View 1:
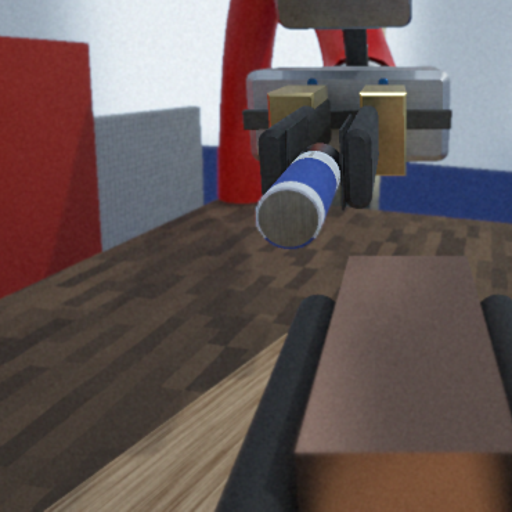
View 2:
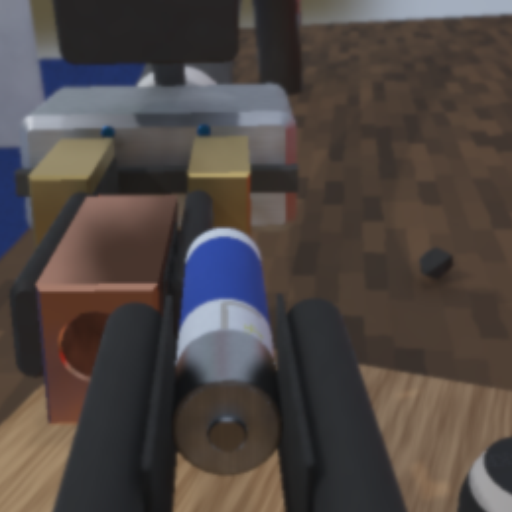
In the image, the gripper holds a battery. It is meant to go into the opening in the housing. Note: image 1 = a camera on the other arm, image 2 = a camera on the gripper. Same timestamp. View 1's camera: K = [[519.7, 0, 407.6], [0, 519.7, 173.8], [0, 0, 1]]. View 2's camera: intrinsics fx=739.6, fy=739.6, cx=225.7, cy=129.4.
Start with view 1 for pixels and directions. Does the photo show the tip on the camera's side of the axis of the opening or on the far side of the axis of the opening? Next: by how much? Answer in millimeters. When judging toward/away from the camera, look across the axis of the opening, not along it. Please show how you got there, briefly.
View 1: tip at (288, 218), opening at (410, 312)
View 2: tip at (223, 262), opening at (97, 347)
Let g be the gap along the axis, d the offset away from view 1's camera, and s the offset to the right in view 1
s ≈ -30.4 mm
In view 1 it looks 19.4 mm out along the axis: 0.49 g - 0.84 d - 0.23 s = 19.4
In view 2 it looks -21.6 mm out along the axis: 0.53 g + 0.69 d + 0.49 s = -21.6
Solving: g = 3.7 mm, d = -12.6 mm
Answer: camera's side, 12.6 mm
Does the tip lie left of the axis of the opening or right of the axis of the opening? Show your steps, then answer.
Tip at (288, 218), opening at (410, 312)
Gap along the axis ≈ 3.7 mm
Pushed straight in, it lands at (284, 224)
Its miss has a component of 143.8 px left
Scale that way ≈ 4.73 px/mm
Offset = 143.8 / 4.73 = 30.4 mm
Answer: left
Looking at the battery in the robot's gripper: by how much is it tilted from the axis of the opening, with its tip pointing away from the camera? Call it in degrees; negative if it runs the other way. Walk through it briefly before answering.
Tip at (288, 218)
50 mm back along its center line: (321, 165)
If it were straight, that would be at (324, 165)
The difference has a component of 1.7 px away from the camera
At about 3.14 px/mm, that's 1.7 / 3.14 = 0.5 mm
Its back end leans asin(0.5 / 50) = 1° that way, so its tip points towards the camera
Answer: -1
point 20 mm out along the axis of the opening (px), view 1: (409, 272)
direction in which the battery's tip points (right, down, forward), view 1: [0.02, 0.24, -0.97]
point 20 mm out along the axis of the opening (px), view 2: (77, 407)
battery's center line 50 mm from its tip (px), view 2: (227, 429)
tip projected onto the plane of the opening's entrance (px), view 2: (223, 254)
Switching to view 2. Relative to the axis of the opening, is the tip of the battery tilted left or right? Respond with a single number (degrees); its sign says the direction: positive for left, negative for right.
+1
